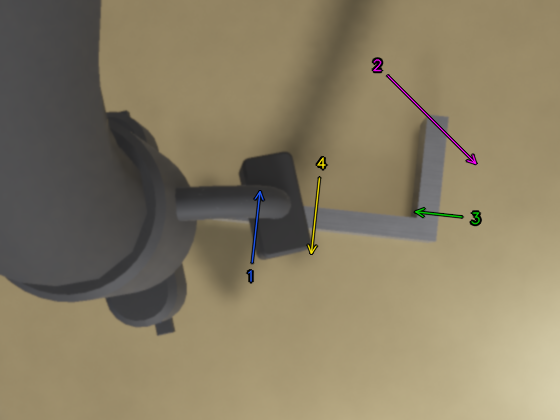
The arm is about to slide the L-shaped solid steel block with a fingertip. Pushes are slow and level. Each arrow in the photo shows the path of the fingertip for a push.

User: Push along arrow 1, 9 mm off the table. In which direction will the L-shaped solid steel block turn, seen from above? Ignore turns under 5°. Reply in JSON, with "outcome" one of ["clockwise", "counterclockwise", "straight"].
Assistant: {"outcome": "clockwise"}

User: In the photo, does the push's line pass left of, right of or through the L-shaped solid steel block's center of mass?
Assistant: Left of it

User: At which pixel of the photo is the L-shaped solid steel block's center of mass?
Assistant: (349, 204)

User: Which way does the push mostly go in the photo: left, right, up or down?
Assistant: up
